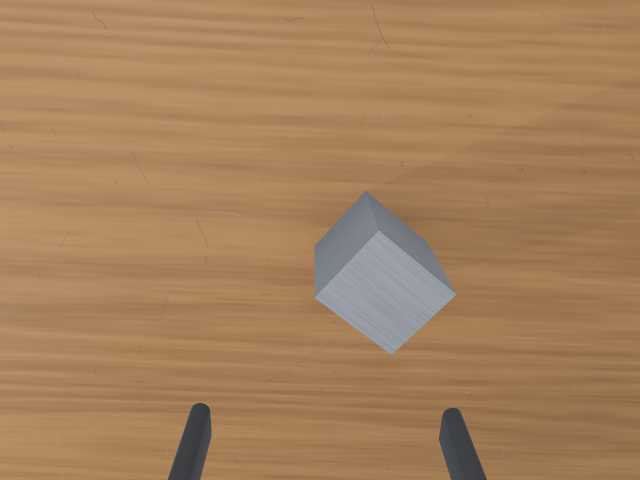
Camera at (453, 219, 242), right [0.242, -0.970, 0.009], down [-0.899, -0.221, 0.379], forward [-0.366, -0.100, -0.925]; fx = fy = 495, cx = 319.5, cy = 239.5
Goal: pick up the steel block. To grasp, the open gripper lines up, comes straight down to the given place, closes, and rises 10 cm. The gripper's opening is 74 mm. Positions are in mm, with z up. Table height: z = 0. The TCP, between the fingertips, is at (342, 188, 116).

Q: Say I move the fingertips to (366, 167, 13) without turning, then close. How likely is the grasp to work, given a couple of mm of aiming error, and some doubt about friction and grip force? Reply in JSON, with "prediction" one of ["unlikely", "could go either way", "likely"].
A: {"prediction": "could go either way"}
